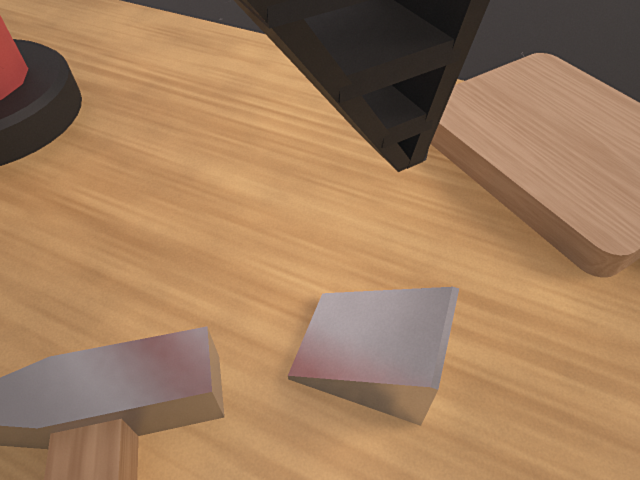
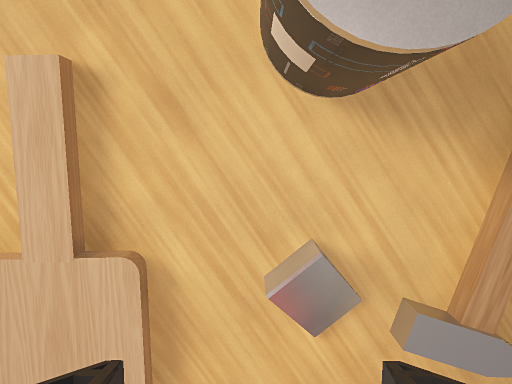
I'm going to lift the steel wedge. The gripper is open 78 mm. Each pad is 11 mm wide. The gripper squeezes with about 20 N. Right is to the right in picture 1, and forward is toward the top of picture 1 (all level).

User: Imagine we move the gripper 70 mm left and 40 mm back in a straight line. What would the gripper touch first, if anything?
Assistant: Nothing
